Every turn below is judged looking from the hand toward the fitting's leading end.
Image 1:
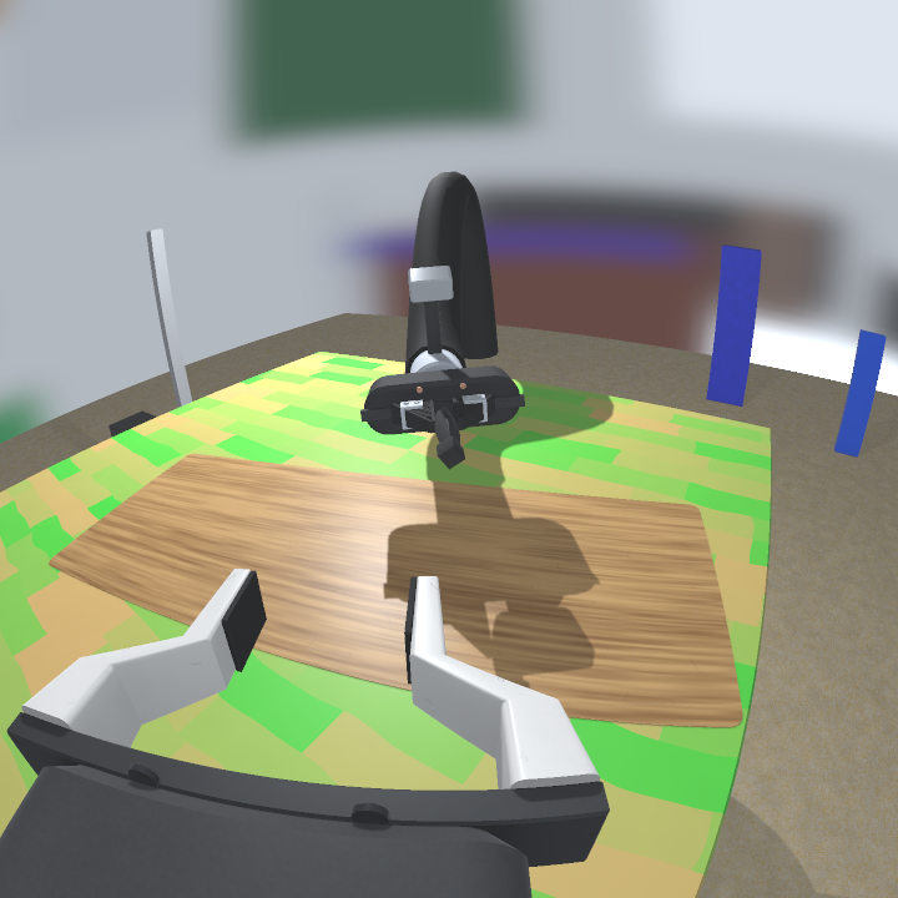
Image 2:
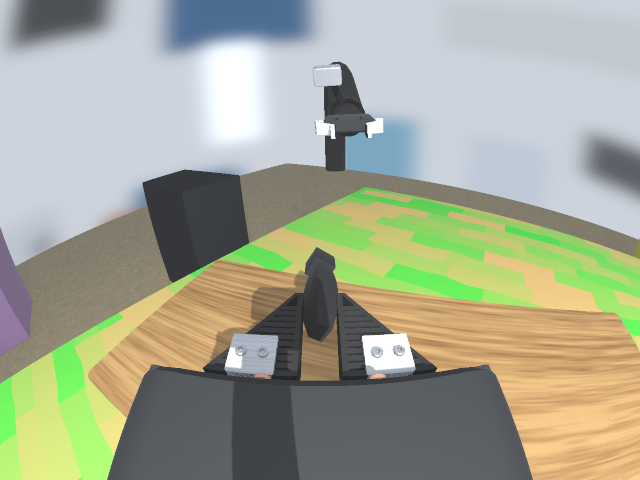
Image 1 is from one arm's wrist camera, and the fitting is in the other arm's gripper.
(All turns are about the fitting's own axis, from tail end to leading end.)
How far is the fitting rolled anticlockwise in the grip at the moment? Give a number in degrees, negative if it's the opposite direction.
-32
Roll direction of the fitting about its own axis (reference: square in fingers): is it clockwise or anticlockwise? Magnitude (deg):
32° clockwise
